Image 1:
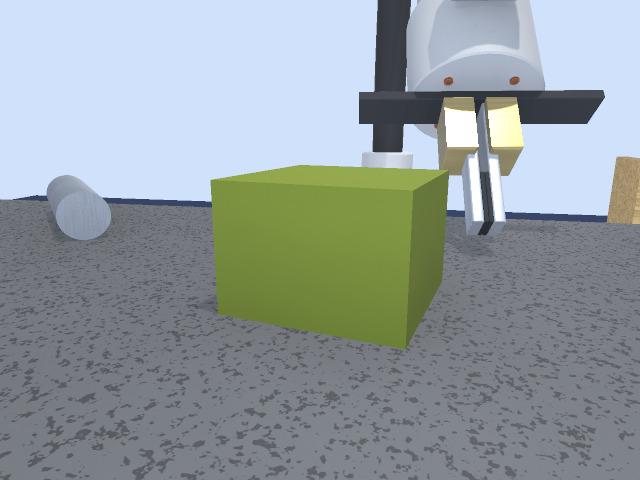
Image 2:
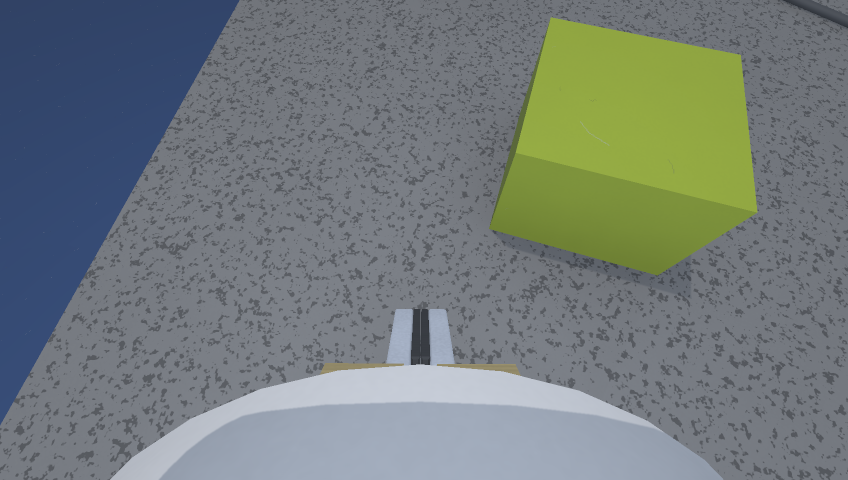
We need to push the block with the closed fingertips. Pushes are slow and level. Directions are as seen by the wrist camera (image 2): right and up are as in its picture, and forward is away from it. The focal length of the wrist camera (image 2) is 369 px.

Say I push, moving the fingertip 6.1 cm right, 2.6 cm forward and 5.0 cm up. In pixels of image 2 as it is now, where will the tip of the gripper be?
[580, 183]

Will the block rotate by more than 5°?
No
